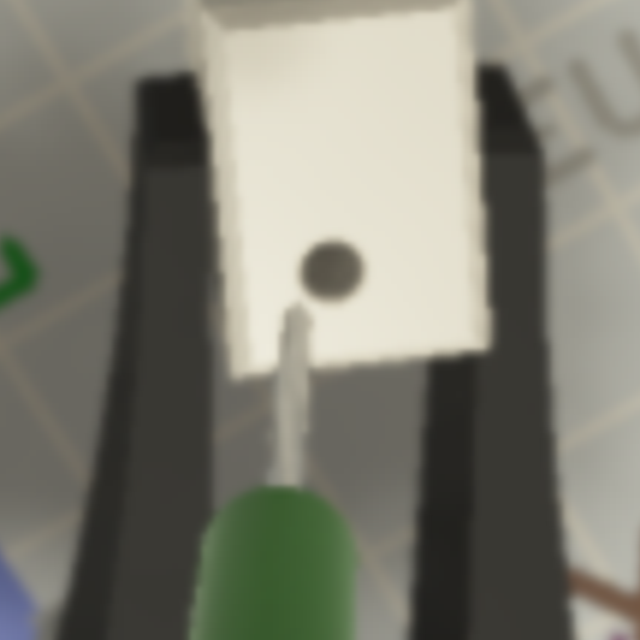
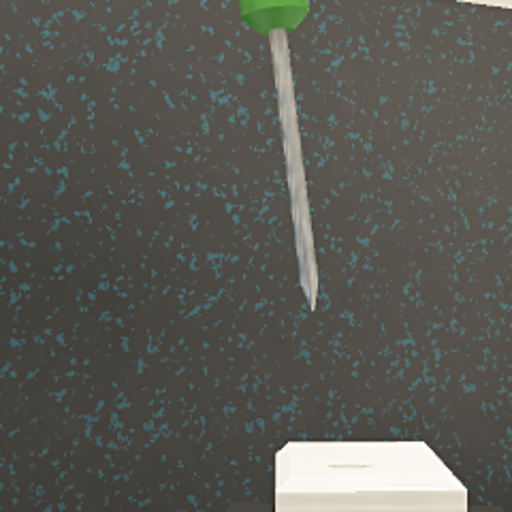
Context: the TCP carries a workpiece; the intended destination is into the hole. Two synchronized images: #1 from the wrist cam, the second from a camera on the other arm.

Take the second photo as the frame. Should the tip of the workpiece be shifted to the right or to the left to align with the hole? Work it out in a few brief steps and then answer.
Tip at (313, 310), hole at (349, 464)
Gap along the axis ≈ 15.6 mm
Pushed straight in, it lands at (311, 458)
Its miss has a component of 38.1 px to the left
Scale that way ≈ 9.48 px/mm
Offset = 38.1 / 9.48 = 4.0 mm
=> right

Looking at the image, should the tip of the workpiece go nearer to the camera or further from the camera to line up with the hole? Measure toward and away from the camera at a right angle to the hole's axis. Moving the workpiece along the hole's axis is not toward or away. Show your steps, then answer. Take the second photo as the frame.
The second photo: tip at (313, 310), hole at (349, 464)
The first photo: tip at (298, 301), hole at (332, 271)
Let g be the gap along the axis, d the offset away from the second photo's camera, and s the offset to the right in the second photo
s ≈ -4.0 mm
In the second photo it looks 16.1 mm out along the axis: 0.99 g + 0.14 d = 16.1
In the first photo it looks 1.1 mm out along the axis: 0.4 g - 0.88 d + 0.24 s = 1.1
Solving: g = 15.6 mm, d = 4.7 mm
=> nearer

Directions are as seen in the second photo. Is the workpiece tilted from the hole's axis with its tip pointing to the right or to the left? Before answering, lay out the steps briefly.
Tip at (313, 310)
30 mm back along its center line: (278, 43)
If it were straight, that would be at (315, 40)
The difference has a component of 37.1 px to the left
At about 8.84 px/mm, that's 37.1 / 8.84 = 4.2 mm
Its rear end leans asin(4.2 / 30) = 8° that way, so its tip points to the right
=> right

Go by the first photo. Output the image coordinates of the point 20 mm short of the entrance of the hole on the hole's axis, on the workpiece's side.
(372, 395)

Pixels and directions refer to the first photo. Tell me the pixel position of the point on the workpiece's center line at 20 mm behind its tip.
(288, 439)

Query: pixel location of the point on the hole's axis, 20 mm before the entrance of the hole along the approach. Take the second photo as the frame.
(350, 269)

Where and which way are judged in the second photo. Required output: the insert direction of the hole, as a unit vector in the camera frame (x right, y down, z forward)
[0.00, 0.99, -0.16]

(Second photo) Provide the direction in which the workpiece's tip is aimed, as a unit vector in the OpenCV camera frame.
[0.14, 0.97, -0.18]

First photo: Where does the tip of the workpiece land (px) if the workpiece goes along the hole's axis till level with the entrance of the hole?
(273, 212)
